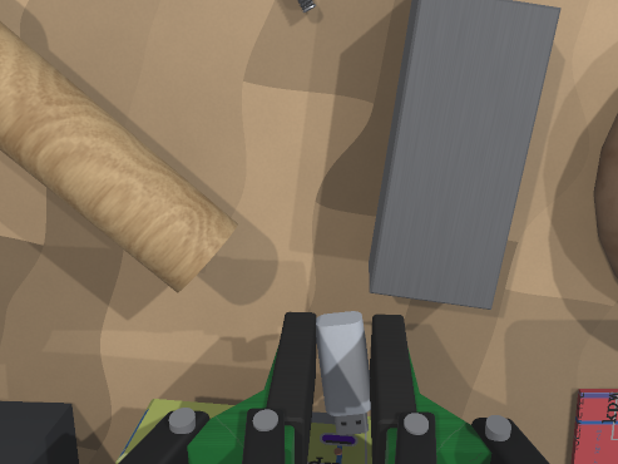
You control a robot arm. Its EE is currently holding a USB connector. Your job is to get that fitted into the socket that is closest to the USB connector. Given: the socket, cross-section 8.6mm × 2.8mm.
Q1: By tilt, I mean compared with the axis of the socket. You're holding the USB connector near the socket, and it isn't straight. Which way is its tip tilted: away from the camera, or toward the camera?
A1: toward
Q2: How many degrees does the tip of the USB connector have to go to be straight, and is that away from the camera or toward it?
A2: 4.3°, away from the camera
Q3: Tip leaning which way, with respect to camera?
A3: Toward the camera.
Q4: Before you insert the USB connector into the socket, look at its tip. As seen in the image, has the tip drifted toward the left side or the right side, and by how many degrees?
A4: The right side, 11.6 degrees
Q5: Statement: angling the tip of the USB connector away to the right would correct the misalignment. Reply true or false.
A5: false
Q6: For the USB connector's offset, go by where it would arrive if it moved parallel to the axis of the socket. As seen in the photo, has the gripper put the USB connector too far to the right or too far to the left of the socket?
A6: It has put it too far to the right.
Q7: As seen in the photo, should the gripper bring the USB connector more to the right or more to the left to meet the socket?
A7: It should bring it more to the left.
